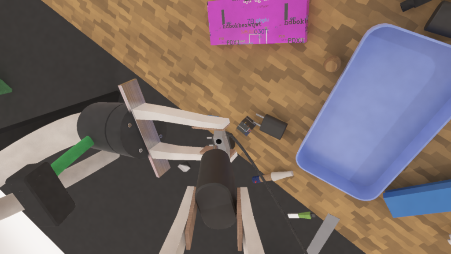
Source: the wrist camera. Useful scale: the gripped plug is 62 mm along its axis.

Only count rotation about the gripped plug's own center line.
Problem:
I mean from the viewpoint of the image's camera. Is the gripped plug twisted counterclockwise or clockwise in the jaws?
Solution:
counterclockwise
